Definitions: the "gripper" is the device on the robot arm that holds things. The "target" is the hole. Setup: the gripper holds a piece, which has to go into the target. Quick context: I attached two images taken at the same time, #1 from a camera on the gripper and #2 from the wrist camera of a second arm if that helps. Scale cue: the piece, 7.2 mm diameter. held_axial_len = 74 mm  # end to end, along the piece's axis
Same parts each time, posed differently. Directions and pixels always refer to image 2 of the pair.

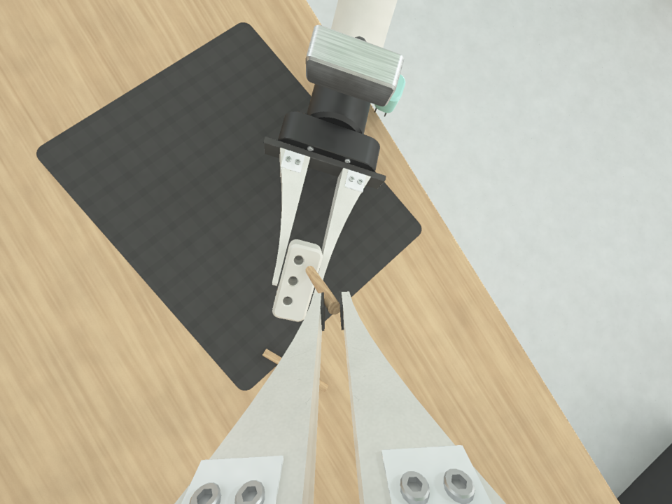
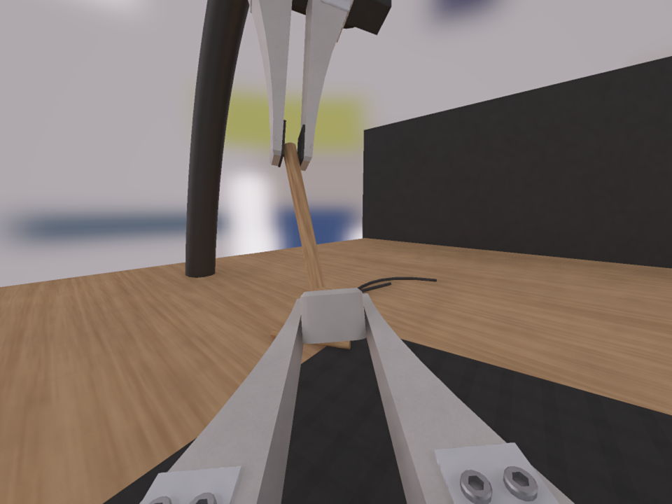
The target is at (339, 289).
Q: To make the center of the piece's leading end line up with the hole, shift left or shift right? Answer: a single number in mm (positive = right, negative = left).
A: 10.3

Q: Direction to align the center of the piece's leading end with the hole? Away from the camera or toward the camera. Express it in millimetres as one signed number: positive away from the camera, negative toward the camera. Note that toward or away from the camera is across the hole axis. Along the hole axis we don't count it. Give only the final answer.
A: -5.2
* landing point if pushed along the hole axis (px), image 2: (318, 291)
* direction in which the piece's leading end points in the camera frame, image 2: [0.21, 0.97, -0.10]

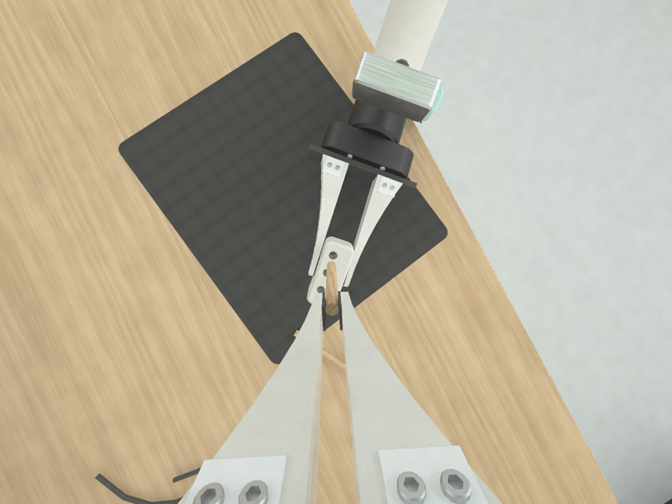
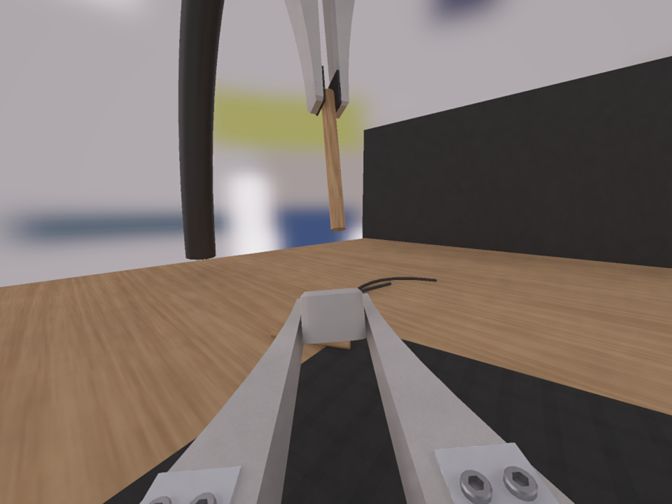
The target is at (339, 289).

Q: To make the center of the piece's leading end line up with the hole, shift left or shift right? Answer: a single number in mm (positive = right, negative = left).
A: -1.7

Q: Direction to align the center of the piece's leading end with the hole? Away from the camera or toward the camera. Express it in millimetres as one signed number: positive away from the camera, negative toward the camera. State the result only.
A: 0.0
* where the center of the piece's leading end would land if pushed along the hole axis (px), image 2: (343, 289)
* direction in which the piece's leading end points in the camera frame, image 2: [0.08, 0.98, -0.16]

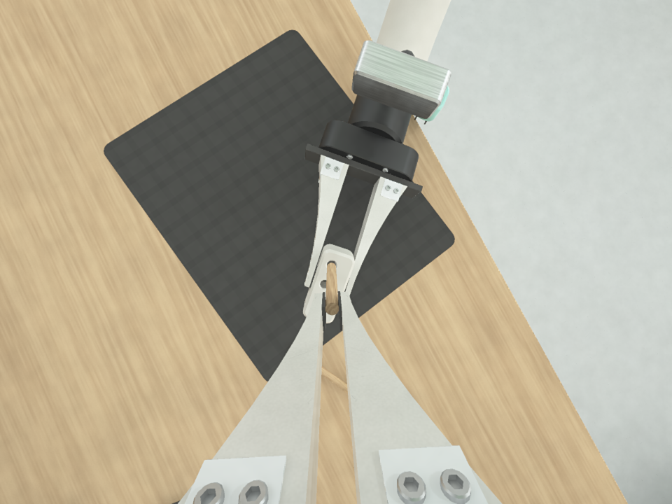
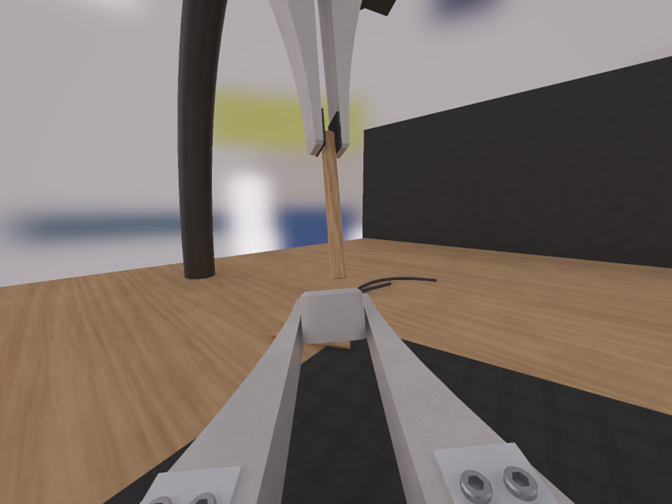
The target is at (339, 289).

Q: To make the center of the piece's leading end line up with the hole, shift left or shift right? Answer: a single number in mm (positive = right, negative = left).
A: 0.0

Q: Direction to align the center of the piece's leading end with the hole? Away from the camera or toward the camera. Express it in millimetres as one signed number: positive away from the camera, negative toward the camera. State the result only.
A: 0.0
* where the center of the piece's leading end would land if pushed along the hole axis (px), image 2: (339, 289)
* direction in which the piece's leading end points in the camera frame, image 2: [0.08, 0.98, -0.16]

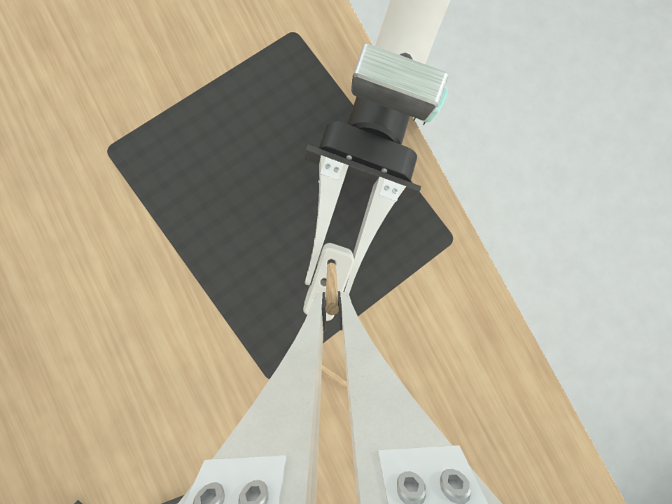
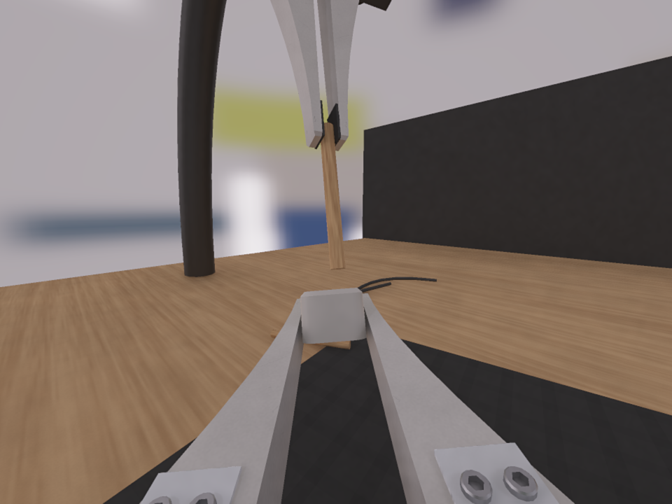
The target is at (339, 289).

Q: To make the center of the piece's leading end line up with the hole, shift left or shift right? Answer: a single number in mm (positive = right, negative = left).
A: 0.1

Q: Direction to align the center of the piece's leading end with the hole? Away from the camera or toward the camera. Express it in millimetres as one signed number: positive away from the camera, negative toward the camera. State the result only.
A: 0.0
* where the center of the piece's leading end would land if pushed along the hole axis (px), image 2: (339, 289)
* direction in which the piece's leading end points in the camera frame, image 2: [0.08, 0.98, -0.16]

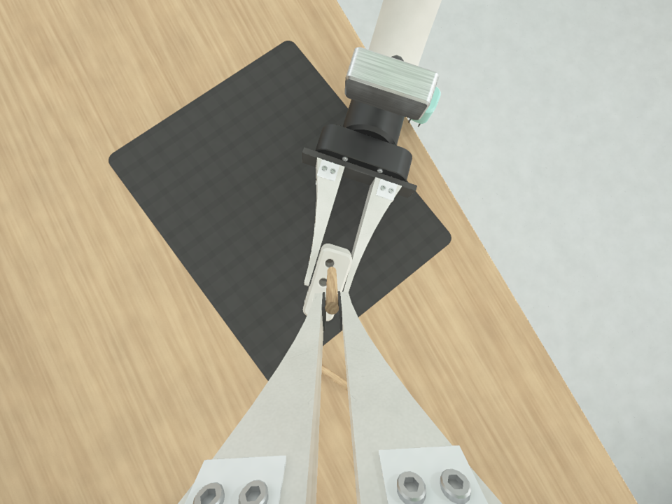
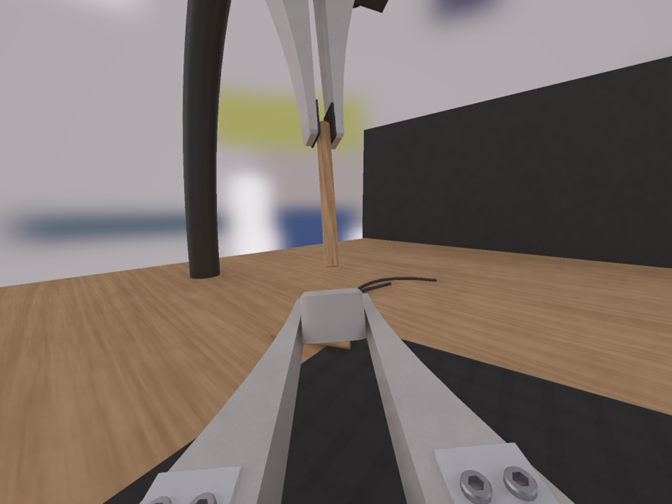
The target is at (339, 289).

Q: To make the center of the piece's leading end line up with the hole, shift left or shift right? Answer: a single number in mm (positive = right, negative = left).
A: 2.7

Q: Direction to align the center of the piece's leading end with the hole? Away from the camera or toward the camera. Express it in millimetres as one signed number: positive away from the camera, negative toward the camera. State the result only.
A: -2.5
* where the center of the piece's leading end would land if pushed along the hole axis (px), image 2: (334, 290)
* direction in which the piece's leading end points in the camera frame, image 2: [0.07, 0.99, -0.14]

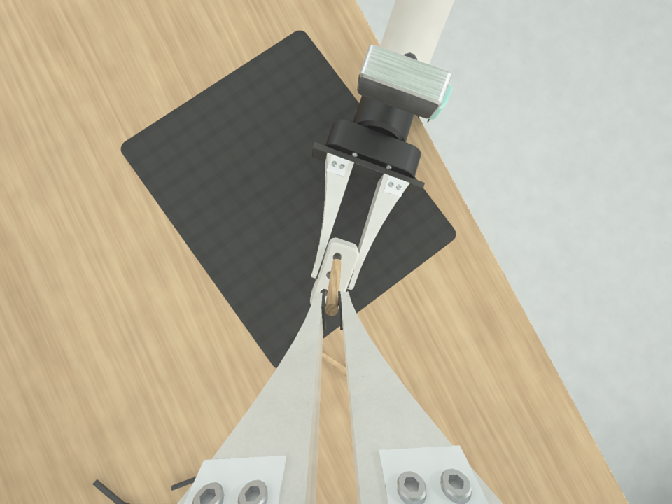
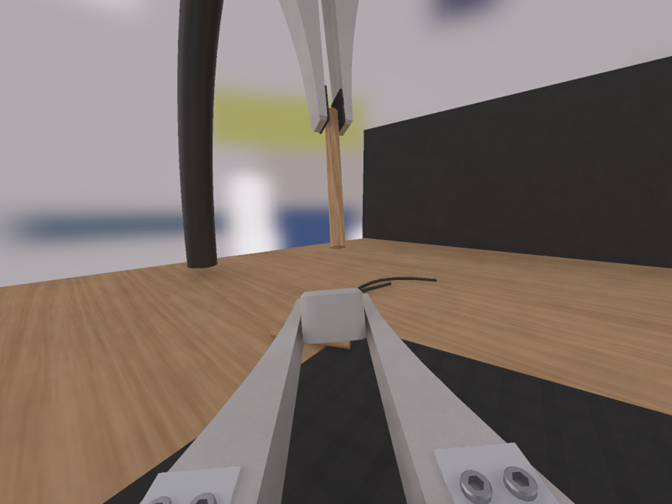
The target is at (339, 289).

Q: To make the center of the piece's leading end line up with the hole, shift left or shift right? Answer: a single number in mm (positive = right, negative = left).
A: -0.9

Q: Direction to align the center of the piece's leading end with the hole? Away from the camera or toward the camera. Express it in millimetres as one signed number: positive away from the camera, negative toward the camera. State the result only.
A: 1.0
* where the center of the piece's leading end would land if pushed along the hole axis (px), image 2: (341, 289)
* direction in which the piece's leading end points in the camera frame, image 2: [0.05, 0.98, -0.21]
